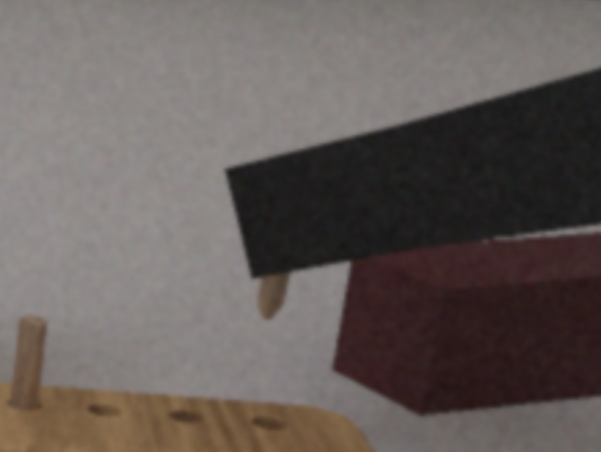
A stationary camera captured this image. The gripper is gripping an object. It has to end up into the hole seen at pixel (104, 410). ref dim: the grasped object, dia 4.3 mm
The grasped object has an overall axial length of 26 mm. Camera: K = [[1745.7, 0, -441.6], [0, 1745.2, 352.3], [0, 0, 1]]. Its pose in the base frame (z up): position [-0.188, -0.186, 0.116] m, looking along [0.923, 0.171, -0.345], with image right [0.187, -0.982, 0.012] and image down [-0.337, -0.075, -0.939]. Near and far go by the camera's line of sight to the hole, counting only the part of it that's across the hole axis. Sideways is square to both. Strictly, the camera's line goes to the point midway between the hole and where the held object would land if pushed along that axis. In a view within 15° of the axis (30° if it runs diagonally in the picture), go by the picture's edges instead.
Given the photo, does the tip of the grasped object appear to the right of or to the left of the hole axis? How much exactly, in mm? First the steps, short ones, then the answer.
Tip at (266, 318), hole at (104, 410)
Gap along the axis ≈ 7.5 mm
Pushed straight in, it lands at (259, 360)
Its miss has a component of 146.0 px to the right
Scale that way ≈ 6.54 px/mm
Offset = 146.0 / 6.54 = 22.3 mm
=> Right, 22.3 mm
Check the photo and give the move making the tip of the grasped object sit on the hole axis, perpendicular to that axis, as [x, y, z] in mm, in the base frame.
[-29.0, 28.1, 0.0]
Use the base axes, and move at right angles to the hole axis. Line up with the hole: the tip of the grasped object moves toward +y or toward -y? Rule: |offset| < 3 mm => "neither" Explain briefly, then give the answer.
Move to the right ≈ -22.3 mm, along [-0.18, -0.98, 0.00]
Move away from the viewer ≈ -33.7 mm, along [0.98, -0.18, 0.00]
y: -22.3 × -0.98 + -33.7 × -0.18 = 27.9 mm
=> +y
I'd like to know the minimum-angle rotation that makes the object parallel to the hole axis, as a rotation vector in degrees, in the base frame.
[-5, -6, 0]
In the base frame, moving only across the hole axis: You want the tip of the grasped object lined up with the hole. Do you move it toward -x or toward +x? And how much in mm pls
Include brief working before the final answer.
Move to the right ≈ -22.3 mm, along [-0.18, -0.98, 0.00]
Move away from the viewer ≈ -33.7 mm, along [0.98, -0.18, 0.00]
x: -22.3 × -0.18 + -33.7 × 0.98 = -29.0 mm
=> -x, 29.0 mm
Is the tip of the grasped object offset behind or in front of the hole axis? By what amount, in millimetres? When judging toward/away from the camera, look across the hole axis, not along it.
Behind, 33.7 mm
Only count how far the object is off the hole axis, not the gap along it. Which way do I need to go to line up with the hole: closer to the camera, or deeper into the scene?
Closer to the camera.
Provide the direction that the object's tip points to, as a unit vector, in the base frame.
[-0.11, 0.09, -0.99]
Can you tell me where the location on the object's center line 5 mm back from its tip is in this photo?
(272, 289)
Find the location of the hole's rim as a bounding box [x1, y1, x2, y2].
[87, 404, 121, 416]
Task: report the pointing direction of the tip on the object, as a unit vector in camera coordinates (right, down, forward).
[-0.12, 0.96, 0.25]
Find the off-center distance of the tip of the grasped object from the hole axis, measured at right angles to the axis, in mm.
40.4 mm
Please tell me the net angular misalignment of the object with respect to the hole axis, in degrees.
8°
